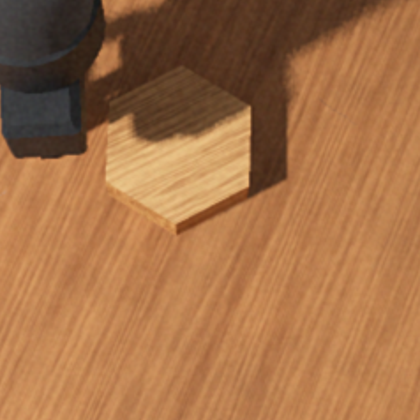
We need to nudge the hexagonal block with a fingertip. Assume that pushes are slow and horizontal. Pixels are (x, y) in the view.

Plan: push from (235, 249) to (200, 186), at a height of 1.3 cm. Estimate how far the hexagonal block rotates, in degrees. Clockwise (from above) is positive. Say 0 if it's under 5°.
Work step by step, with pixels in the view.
In the view, it goes mostly up.
The center of mass is at (179, 151).
The push's line passes through the center of mass.
Pushing up, through the center of mass, slides it with almost no turn.
Answer: 0
